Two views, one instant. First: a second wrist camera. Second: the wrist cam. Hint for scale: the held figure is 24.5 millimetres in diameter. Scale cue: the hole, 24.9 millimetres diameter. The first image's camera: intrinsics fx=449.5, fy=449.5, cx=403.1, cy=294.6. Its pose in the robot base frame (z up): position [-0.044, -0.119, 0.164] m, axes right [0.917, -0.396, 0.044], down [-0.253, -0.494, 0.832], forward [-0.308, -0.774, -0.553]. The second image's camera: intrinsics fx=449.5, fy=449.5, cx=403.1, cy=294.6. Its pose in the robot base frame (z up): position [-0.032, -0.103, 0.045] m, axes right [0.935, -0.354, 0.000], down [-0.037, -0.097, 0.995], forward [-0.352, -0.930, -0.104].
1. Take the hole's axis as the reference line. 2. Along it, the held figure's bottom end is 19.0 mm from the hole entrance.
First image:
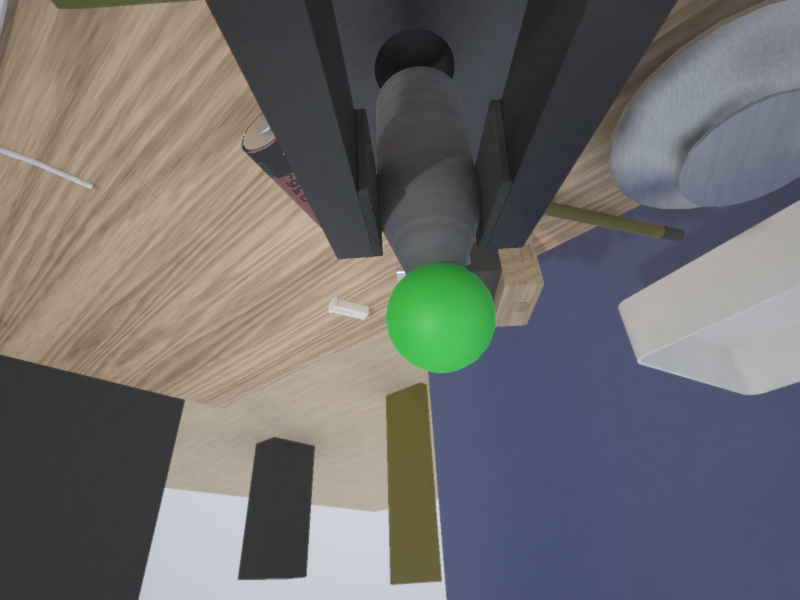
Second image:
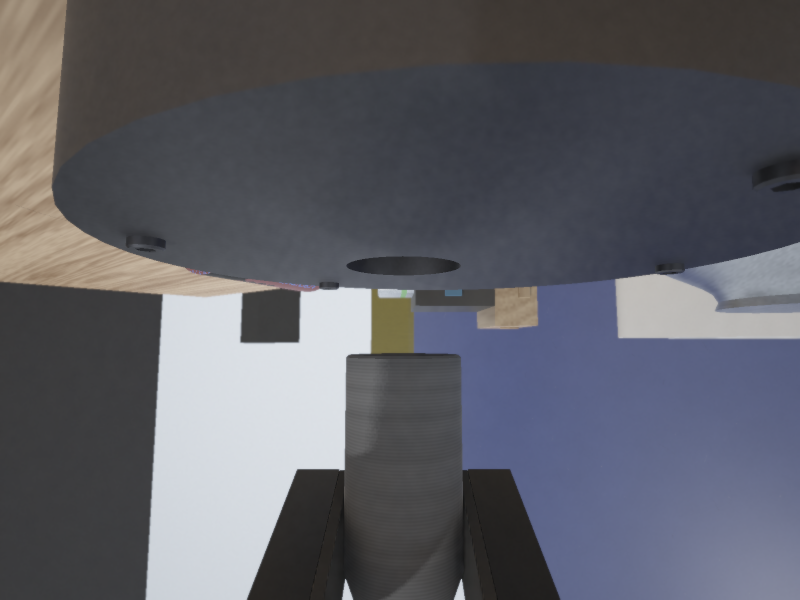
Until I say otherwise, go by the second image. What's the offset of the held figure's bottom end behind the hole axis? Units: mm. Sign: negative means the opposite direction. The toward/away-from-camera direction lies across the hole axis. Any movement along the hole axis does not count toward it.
0.0
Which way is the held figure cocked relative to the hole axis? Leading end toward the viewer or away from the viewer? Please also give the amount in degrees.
0 degrees
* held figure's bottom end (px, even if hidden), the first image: (418, 106)
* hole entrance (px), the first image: (414, 70)
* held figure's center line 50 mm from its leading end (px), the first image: (432, 239)
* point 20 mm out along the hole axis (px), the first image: (418, 109)
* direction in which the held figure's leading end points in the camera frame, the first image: [-0.04, -0.83, 0.55]
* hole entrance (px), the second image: (403, 267)
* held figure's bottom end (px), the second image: (403, 354)
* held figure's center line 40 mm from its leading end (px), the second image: (403, 551)
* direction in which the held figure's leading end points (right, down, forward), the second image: [0.00, -0.99, 0.10]
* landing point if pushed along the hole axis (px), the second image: (403, 267)
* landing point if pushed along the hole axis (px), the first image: (414, 70)
